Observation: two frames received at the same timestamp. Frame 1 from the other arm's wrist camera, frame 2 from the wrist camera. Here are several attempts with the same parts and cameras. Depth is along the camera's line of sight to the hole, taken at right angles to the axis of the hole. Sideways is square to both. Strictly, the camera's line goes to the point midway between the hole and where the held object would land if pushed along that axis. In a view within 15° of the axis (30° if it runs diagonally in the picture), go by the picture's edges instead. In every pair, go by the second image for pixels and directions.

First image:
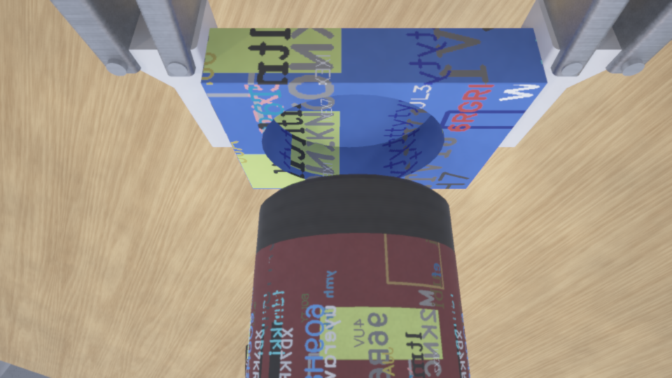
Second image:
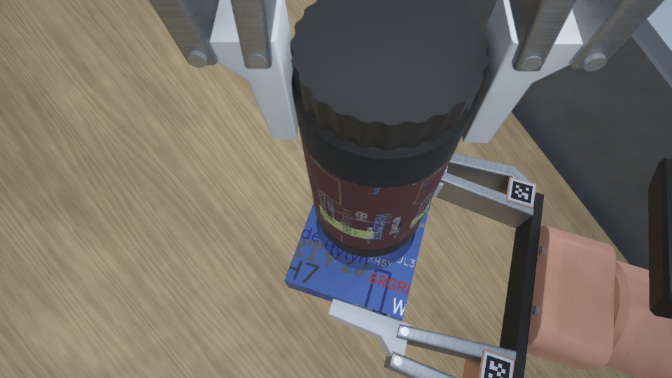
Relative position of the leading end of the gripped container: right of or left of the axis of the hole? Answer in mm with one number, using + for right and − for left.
0.0

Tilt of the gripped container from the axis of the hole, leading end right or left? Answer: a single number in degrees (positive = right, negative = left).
0

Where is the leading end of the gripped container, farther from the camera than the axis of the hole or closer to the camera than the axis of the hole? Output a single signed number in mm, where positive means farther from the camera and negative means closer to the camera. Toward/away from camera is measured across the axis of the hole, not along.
0.0

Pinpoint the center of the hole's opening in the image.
(366, 220)

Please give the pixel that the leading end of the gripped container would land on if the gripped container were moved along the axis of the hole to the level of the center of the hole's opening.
(366, 220)

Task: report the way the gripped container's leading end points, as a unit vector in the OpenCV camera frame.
[0.02, 0.43, 0.90]

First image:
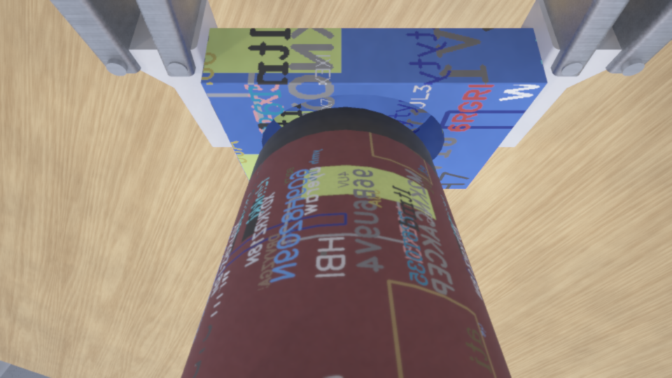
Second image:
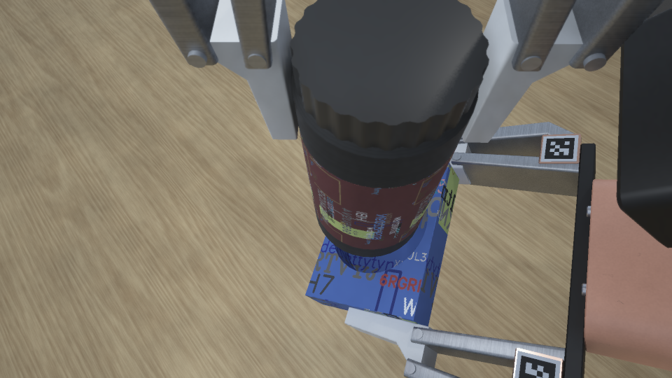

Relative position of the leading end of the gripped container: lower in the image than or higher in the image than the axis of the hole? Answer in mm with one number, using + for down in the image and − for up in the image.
-2.5

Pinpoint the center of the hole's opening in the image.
(377, 222)

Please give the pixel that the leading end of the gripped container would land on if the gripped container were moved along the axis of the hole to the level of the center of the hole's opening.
(379, 218)

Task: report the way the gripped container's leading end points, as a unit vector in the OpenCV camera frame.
[0.02, 0.43, 0.90]

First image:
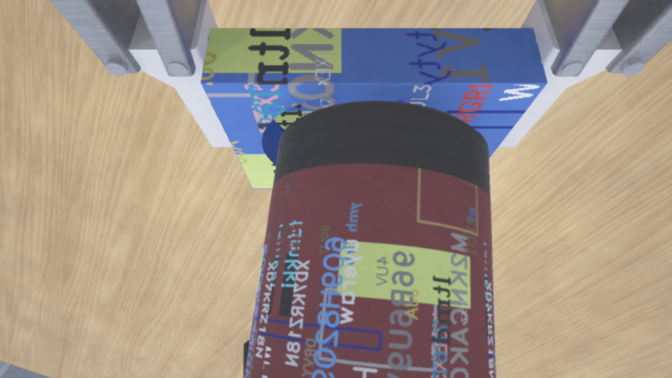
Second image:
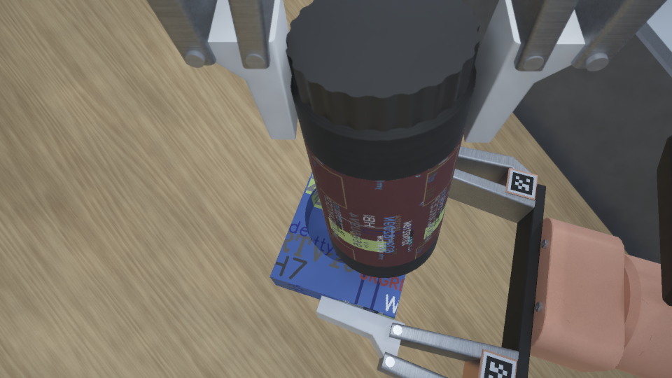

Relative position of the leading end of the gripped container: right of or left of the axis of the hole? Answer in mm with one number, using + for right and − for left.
14.3

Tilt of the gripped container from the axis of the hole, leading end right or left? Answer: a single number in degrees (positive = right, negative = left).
4

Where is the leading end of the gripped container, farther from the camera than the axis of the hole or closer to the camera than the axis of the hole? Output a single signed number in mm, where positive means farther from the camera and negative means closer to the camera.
-10.3

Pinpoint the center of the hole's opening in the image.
(357, 214)

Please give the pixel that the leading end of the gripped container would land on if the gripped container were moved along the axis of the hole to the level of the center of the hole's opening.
(381, 233)

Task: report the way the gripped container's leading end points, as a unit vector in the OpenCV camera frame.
[0.11, 0.56, 0.82]

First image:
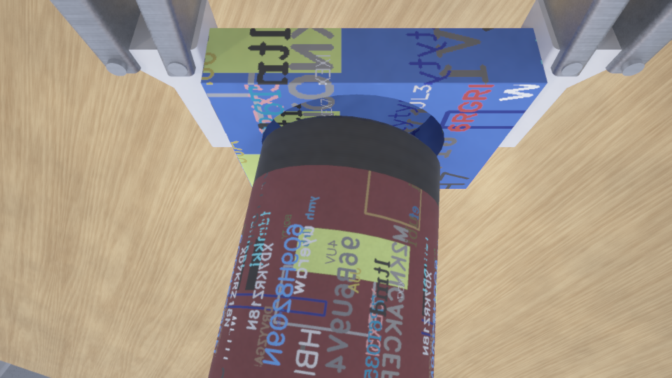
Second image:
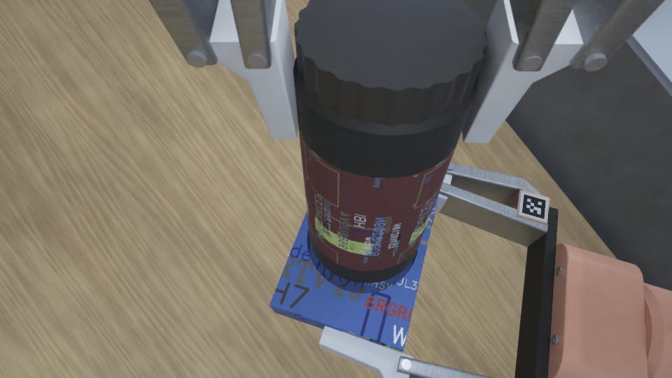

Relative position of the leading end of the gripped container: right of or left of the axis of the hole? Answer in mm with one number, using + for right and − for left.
0.5

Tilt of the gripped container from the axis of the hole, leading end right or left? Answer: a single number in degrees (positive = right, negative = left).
-1

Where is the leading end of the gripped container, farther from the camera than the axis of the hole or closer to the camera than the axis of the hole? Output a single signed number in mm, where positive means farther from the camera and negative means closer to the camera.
0.7

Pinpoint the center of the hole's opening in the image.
(362, 237)

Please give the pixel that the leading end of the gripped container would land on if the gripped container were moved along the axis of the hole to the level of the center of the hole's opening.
(363, 236)

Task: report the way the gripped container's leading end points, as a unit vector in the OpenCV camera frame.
[-0.01, 0.59, 0.81]

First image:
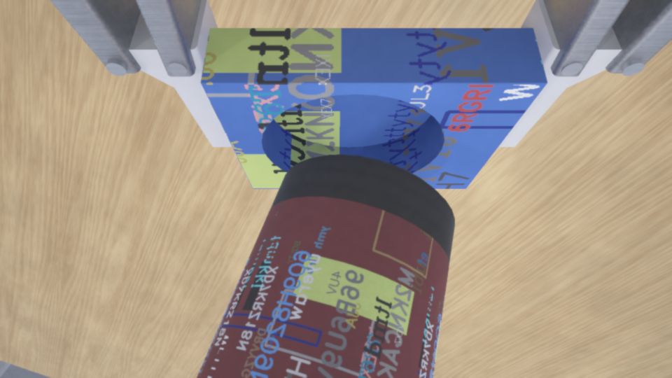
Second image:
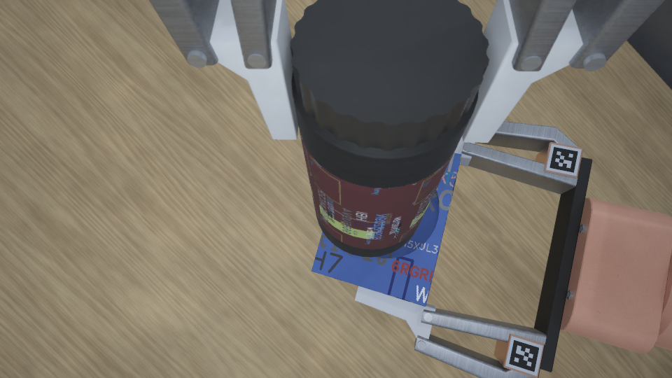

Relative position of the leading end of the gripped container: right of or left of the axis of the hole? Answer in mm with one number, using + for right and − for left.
-8.1

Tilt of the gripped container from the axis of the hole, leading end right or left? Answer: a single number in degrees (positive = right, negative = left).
-13

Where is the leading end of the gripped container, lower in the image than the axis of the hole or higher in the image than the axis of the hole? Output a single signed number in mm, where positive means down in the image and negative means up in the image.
2.4

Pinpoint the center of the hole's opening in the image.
(386, 206)

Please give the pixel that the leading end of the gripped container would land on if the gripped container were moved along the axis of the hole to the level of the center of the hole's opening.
(373, 211)

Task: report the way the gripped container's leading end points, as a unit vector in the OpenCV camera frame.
[0.02, 0.43, 0.90]
